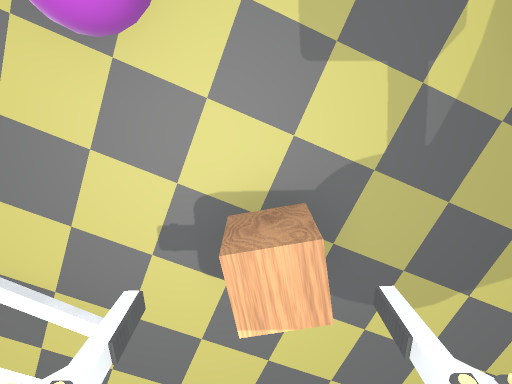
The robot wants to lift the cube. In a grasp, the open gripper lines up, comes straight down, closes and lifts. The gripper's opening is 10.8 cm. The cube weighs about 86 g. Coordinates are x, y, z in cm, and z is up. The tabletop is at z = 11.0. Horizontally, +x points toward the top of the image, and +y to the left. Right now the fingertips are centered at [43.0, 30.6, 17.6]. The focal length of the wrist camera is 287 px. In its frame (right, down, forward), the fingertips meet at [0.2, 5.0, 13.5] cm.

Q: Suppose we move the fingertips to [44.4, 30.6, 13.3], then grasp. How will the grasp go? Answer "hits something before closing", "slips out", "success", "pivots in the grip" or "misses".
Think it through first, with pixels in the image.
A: Open fingertips: [167, 232] and [348, 228]
Their height above the table: 2.3 cm
Way in: clear.
The fingers overlap it by 2.9 cm from their tips.
Width at the pads: 5.4 cm
Once gripped, the pads press on it about 5° from head-on.
Weight: about 86 g
Center of mass: [275, 264], 2.3 cm horizontally from the middle of where it's gripped
The pads can hold that.
Answer: success

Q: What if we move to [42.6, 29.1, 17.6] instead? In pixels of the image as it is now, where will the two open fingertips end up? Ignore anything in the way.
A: [177, 307] and [404, 303]

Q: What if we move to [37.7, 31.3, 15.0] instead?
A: [157, 344] and [334, 341]

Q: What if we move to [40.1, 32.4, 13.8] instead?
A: [142, 298] and [315, 295]

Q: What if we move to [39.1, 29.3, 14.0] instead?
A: [193, 314] and [364, 311]
